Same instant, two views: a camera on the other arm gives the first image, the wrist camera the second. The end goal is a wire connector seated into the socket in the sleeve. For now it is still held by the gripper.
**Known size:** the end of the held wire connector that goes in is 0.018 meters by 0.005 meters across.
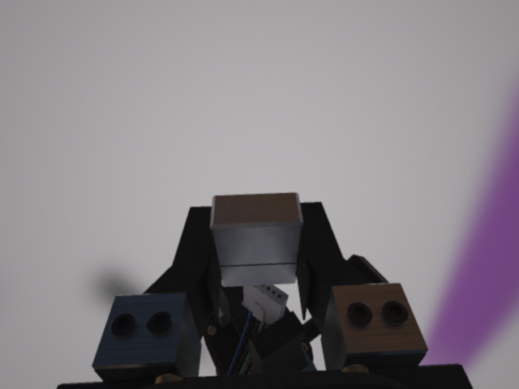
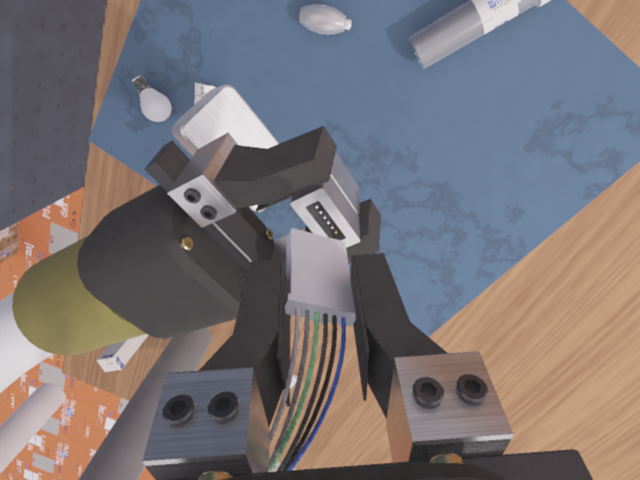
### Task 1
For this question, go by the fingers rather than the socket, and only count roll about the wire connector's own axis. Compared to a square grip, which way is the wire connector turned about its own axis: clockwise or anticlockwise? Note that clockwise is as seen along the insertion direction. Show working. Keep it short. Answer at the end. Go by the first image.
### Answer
Across its tip, its midline runs from (246, 273) to (285, 300)
Square in the fingers, that would run from (253, 267) to (278, 307)
So it's rolled about 23° clockwise
So: clockwise
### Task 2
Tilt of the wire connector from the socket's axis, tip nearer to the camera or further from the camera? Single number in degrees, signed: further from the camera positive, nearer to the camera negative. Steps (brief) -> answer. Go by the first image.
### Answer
Tip at (265, 286)
20 mm back along its center line: (263, 304)
If it were straight, that would be at (265, 309)
The difference has a component of 4.7 px further from the camera
At about 2.29 px/mm, that's 4.7 / 2.29 = 2.1 mm
Its tail end leans asin(2.1 / 20) = 6° that way, so its tip points nearer to the camera
So: -6
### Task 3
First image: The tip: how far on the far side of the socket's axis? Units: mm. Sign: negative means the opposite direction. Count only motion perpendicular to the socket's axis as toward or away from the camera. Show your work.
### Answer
The first image: tip at (265, 286), socket at (258, 268)
The second image: tip at (316, 240), socket at (326, 223)
Let g be the gap along the axis, d the offset away from the first image's camera, and s the offset to the right in the first image
s ≈ 2.4 mm
In the first image it looks 6.6 mm out along the axis: 0.51 g - 0.86 d + 0.02 s = 6.6
In the second image it looks -2.7 mm across the axis (right is positive): 0.81 d - 0.59 s = -2.7
Solving: g = 10.2 mm, d = -1.6 mm
So: -1.6
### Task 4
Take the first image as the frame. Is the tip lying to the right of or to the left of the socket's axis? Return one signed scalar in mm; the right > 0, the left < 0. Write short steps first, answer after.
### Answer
Tip at (265, 286), socket at (258, 268)
Gap along the axis ≈ 10.2 mm
Pushed straight in, it lands at (265, 272)
Its miss has a component of 6.8 px to the right
Scale that way ≈ 2.81 px/mm
Offset = 6.8 / 2.81 = 2.4 mm
So: 2.4
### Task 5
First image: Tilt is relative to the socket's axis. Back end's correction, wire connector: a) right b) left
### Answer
a
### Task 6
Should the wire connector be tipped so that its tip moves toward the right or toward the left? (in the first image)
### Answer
Its tip should move toward the left.
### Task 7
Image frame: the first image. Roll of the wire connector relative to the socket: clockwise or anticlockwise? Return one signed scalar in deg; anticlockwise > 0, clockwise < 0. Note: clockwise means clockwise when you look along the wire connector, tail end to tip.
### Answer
37
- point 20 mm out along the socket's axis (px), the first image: (259, 294)
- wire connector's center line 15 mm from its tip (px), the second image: (318, 274)
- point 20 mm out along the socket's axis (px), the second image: (322, 265)
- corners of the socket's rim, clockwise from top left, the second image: (304, 207), (318, 200), (346, 238), (333, 243)
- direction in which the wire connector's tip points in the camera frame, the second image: [-0.06, -0.63, 0.77]
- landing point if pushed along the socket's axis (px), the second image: (318, 220)
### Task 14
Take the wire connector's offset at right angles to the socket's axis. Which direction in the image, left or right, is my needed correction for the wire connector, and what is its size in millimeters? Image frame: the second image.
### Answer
Right, 2.8 mm
